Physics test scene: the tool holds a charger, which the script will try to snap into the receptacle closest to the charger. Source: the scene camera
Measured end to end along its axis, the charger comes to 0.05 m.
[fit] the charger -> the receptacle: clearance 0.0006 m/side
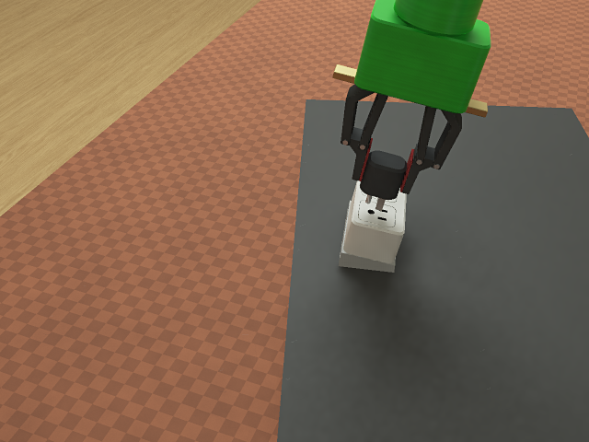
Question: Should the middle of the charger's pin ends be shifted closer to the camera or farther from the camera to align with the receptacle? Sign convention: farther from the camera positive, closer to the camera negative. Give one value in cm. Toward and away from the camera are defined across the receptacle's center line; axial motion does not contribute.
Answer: 0.00
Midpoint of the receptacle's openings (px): (377, 213)
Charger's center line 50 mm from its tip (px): (387, 160)
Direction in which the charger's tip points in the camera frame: [-0.17, 0.76, 0.63]
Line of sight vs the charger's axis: 54°
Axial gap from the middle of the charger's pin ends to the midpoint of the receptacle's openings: 0.85 cm
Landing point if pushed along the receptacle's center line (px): (371, 211)
